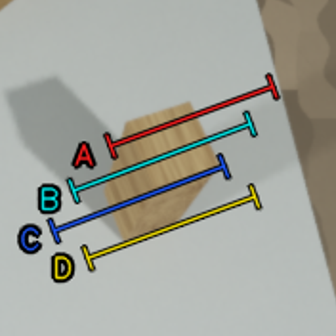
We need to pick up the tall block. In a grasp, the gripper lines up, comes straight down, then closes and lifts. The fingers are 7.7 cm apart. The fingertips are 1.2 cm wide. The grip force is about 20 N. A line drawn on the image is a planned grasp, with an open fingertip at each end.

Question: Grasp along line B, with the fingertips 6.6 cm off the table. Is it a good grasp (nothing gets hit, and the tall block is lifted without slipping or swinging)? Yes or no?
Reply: Yes
